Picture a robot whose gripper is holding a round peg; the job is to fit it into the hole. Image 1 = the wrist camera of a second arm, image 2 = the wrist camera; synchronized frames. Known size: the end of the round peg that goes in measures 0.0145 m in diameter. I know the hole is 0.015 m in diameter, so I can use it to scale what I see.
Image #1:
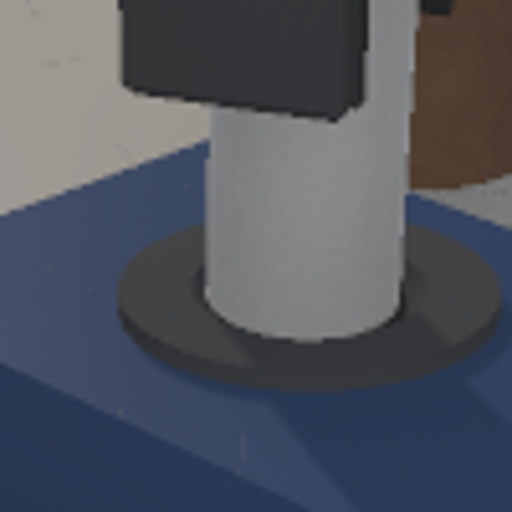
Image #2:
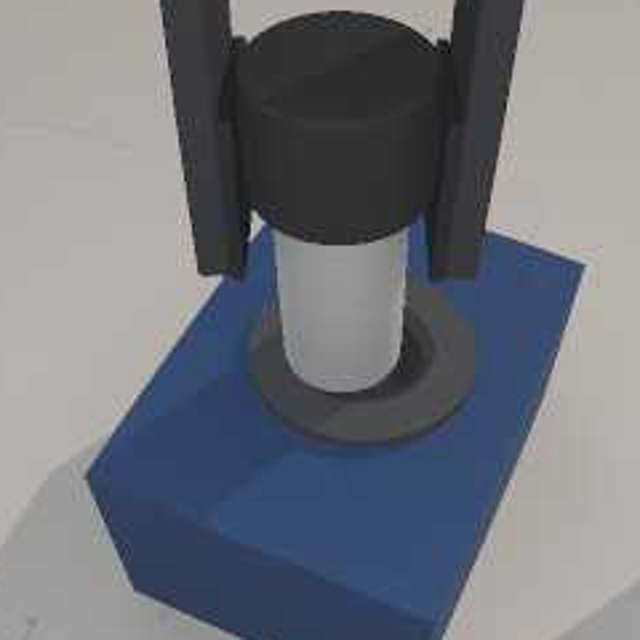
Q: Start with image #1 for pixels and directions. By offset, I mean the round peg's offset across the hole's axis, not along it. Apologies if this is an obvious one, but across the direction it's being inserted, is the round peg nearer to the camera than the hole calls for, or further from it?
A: nearer

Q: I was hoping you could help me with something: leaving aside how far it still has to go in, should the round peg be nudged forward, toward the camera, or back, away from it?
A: back
